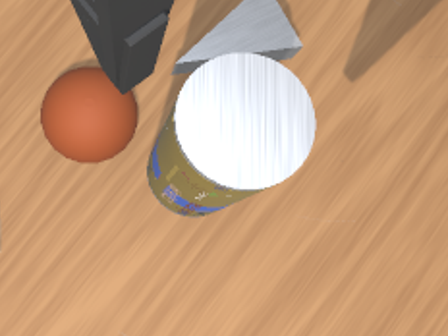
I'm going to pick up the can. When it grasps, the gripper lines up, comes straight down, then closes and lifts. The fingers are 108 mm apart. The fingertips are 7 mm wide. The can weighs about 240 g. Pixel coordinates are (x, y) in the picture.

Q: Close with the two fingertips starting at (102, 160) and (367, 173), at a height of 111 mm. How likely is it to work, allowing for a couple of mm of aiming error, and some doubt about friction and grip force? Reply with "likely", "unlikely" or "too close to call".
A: too close to call
